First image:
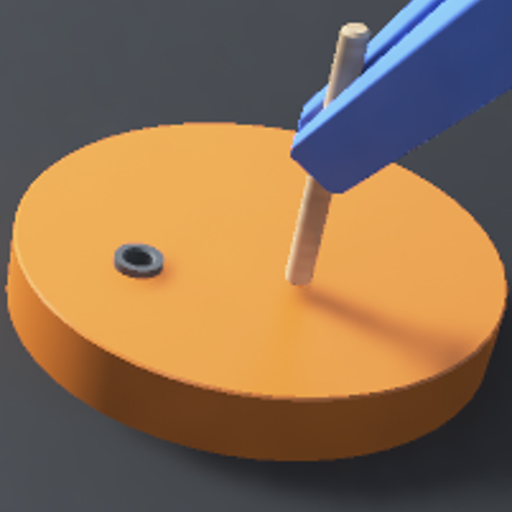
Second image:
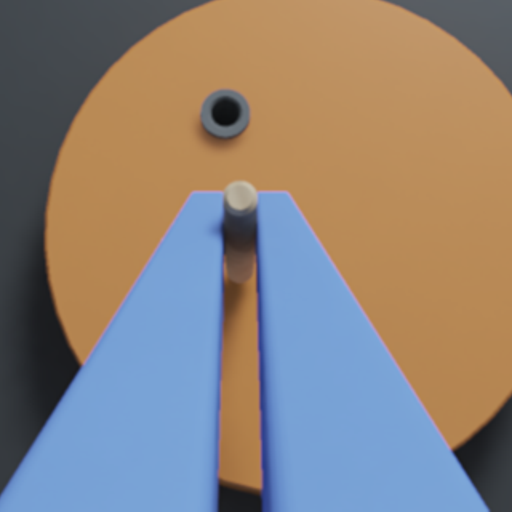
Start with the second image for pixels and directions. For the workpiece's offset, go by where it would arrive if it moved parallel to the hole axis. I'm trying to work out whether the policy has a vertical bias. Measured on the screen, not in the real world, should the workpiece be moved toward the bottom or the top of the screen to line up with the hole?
Top
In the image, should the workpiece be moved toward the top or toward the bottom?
Top
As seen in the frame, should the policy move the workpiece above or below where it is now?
Above
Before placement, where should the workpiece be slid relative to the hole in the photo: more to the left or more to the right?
It should be slid more to the left.
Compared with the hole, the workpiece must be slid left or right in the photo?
Left
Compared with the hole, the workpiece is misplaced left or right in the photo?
Right
